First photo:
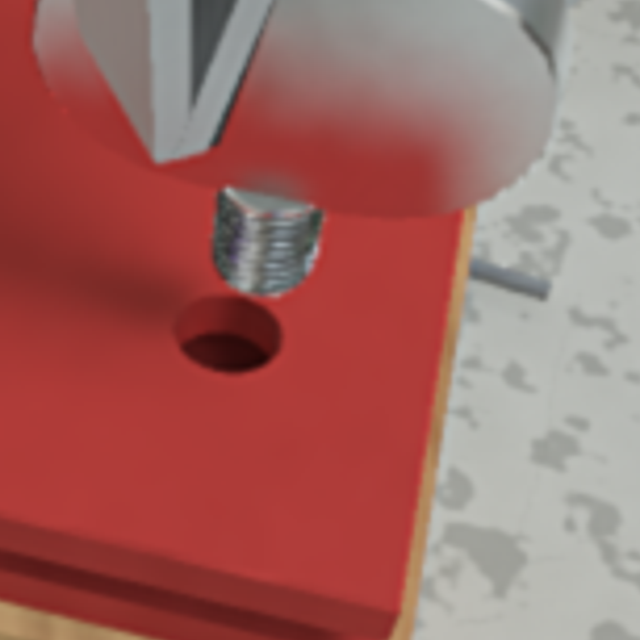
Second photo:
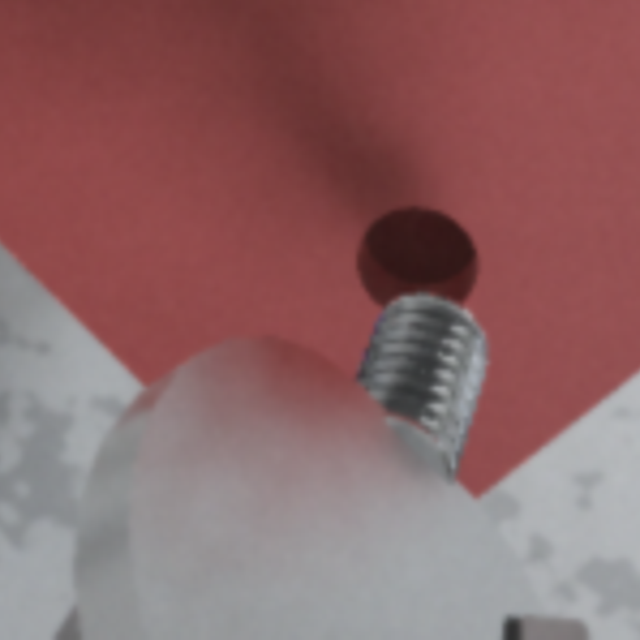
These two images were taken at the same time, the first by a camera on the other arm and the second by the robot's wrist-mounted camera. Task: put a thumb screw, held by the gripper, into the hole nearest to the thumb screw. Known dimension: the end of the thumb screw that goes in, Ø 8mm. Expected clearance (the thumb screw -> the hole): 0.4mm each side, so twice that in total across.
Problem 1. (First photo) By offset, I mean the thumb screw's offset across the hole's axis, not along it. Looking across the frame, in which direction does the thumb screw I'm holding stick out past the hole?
To the right.
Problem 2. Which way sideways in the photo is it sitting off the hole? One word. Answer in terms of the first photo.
right
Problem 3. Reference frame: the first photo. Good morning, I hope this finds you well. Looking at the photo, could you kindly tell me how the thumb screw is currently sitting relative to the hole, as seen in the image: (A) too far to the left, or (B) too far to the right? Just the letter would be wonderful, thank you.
B
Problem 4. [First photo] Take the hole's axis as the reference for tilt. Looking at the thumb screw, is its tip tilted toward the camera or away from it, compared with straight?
away
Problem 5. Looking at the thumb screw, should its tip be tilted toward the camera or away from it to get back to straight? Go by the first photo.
toward
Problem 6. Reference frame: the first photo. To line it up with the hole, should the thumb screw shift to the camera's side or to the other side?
the camera's side
